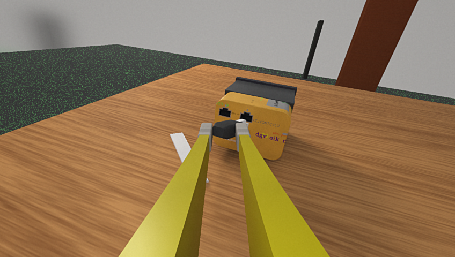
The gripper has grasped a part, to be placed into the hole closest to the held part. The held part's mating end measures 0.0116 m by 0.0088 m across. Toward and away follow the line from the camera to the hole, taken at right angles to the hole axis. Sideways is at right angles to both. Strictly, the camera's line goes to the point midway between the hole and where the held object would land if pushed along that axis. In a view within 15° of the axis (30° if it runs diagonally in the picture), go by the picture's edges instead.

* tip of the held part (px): (243, 125)
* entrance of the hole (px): (246, 117)
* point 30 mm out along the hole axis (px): (239, 130)
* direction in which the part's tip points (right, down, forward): [0.53, -0.13, 0.84]
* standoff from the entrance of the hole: 17 mm
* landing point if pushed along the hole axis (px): (246, 118)
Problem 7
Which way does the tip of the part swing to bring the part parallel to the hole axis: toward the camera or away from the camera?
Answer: toward
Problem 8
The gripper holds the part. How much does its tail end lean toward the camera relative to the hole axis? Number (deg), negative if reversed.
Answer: 7.5
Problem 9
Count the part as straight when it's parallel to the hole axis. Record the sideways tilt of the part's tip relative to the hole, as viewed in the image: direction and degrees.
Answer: Right, 19.1°
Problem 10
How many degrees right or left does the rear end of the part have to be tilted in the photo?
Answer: 19.1° right.
